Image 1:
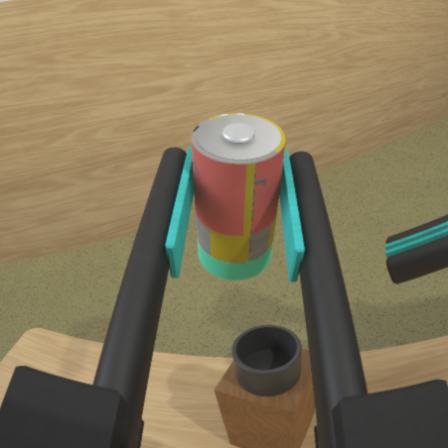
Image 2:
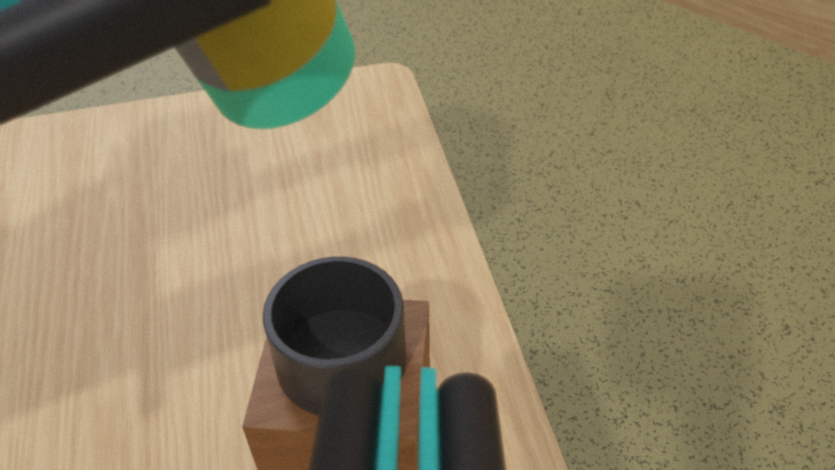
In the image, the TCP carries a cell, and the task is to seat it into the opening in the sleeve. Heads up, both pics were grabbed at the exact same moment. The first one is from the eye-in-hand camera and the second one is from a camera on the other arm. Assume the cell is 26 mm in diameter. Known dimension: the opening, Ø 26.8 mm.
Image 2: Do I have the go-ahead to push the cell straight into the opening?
Not yet. Swing the cell's back end 14.8 deg right and 9.3 deg away from the camera, pivoting on its tip. Move the cell 2 mm right and 8 mm toward the camera. Then guide it straight in.
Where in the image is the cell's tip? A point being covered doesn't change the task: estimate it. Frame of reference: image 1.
(234,252)
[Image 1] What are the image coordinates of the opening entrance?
(266,347)
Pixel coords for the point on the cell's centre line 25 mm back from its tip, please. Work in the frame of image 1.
(236,202)
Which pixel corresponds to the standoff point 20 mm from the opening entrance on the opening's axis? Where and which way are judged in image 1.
(263,318)
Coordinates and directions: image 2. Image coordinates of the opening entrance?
(333,307)
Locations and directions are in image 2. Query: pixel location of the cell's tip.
(283,69)
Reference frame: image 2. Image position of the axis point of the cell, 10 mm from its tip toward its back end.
(259,27)
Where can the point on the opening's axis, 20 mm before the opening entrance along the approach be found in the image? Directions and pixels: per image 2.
(323,245)
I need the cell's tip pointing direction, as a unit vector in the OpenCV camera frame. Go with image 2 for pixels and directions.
[0.24, 0.50, 0.83]
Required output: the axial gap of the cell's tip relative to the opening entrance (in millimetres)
56
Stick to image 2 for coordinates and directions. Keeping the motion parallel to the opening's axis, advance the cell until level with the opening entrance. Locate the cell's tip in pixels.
(319,281)
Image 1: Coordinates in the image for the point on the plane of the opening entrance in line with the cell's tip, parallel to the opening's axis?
(248,350)
